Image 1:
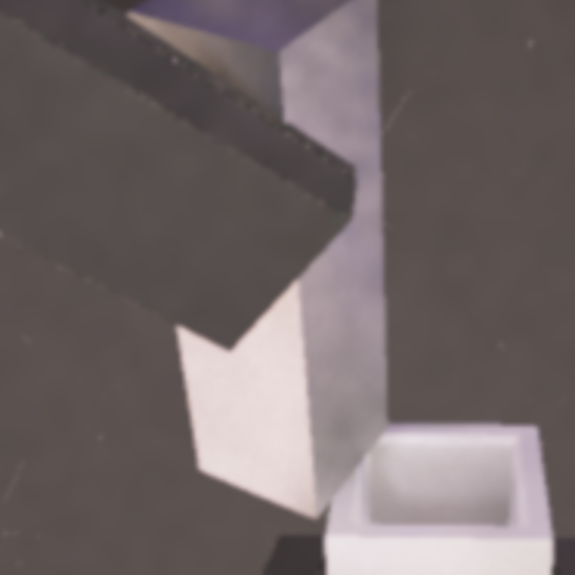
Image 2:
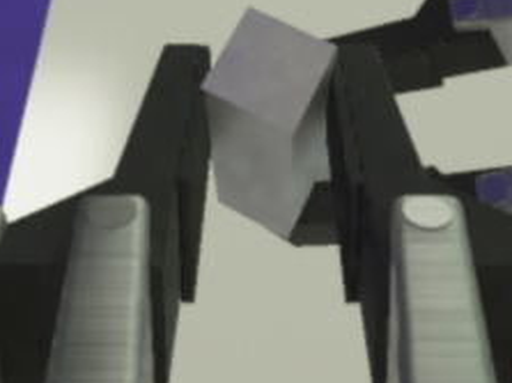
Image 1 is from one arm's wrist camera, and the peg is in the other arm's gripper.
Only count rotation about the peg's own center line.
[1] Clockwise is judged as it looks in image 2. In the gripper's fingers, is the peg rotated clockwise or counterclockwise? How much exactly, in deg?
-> clockwise, 27 degrees

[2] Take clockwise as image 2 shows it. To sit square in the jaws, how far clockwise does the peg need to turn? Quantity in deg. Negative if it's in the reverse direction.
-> -27

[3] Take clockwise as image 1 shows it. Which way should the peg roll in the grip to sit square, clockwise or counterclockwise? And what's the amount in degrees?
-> counterclockwise, 27 degrees

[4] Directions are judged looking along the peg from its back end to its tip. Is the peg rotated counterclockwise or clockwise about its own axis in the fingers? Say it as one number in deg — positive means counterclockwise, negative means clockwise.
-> -27
